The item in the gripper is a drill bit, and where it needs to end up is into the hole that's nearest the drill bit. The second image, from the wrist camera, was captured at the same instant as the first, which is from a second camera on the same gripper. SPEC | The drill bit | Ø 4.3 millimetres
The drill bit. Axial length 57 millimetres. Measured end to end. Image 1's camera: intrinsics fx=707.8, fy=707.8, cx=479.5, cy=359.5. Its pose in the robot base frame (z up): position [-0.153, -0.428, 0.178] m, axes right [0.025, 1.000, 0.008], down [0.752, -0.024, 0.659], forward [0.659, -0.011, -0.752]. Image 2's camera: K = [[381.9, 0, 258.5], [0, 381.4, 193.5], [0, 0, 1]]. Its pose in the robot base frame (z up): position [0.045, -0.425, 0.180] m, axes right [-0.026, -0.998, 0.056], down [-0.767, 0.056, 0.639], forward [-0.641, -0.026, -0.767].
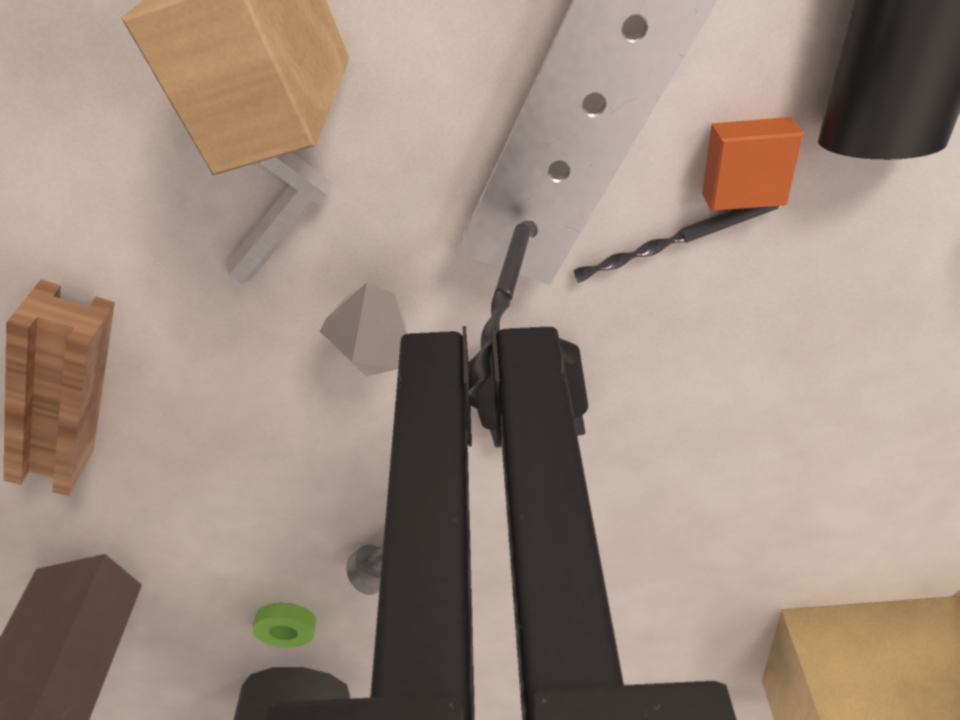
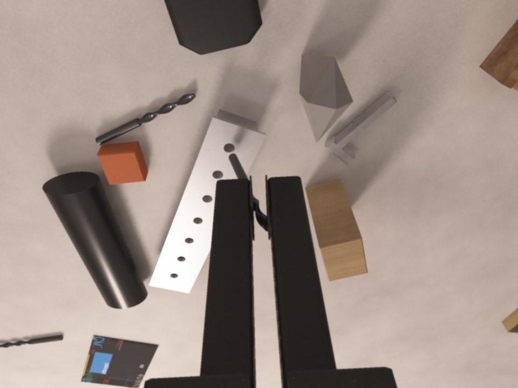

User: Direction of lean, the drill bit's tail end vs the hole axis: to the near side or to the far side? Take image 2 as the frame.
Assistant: near side
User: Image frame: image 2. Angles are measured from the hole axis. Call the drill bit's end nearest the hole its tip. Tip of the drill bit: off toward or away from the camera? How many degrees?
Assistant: Away, 6°
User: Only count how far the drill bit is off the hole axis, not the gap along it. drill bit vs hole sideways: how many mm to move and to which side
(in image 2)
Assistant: 1.6 mm, left
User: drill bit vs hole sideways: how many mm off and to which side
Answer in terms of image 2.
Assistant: 1.6 mm, right
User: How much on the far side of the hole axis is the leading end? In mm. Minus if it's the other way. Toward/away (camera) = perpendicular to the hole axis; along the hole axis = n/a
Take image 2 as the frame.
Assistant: 2.4
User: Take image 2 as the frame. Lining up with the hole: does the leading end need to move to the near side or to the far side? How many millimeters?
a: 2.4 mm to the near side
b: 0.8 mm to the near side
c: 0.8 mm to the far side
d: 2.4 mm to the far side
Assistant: a
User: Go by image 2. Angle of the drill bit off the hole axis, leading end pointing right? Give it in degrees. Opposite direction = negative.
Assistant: -13
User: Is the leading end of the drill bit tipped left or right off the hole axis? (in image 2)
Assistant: left
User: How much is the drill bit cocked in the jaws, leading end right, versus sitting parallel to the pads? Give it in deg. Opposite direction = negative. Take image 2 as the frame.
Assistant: -14
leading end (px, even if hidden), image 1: [522, 229]
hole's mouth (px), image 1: [527, 230]
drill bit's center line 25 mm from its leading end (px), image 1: [503, 294]
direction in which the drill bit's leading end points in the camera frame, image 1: [0.22, -0.71, 0.67]
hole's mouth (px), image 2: [229, 148]
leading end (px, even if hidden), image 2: [232, 156]
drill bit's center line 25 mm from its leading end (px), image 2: [245, 183]
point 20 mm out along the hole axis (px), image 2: [229, 172]
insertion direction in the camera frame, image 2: [-0.06, -0.64, 0.77]
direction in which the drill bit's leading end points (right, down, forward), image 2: [-0.28, -0.54, 0.79]
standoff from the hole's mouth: 4.1 mm
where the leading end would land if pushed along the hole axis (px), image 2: [232, 152]
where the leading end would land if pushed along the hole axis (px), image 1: [522, 221]
